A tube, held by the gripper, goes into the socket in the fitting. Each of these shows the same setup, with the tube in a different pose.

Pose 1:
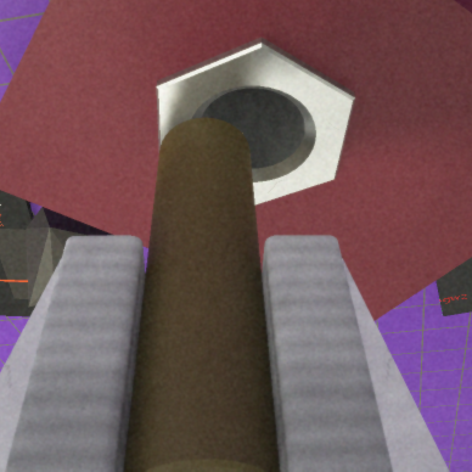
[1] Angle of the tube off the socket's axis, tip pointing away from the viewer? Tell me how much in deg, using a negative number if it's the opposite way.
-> 5.5
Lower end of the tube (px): (205, 155)
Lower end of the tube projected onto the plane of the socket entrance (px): (205, 151)
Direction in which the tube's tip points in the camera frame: [-0.05, -0.59, 0.80]

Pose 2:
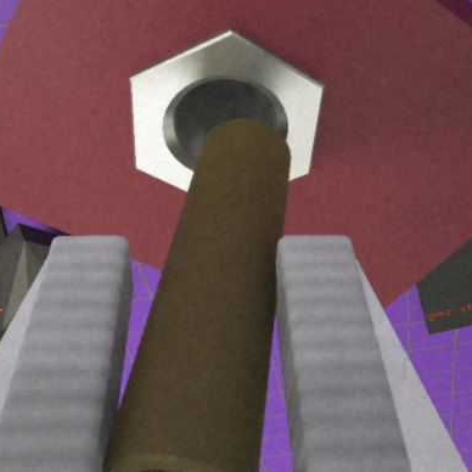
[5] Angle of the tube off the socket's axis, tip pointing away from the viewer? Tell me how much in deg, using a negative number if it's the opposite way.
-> 0.3
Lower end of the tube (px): (245, 156)
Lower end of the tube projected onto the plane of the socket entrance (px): (245, 147)
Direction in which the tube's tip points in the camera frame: [0.13, -0.59, 0.80]

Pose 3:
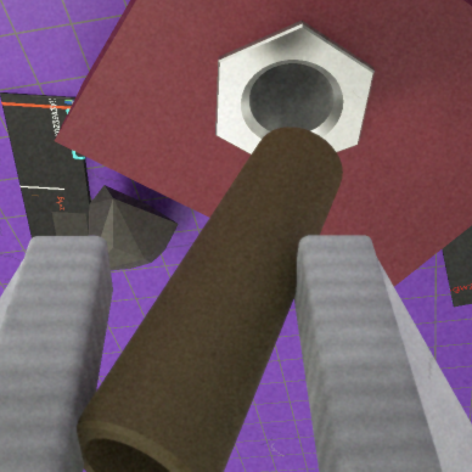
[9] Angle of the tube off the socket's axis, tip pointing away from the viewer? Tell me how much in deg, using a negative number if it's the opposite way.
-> 4.1
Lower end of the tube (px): (297, 166)
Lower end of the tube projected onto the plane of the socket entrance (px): (291, 88)
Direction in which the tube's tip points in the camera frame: [0.36, -0.53, 0.77]
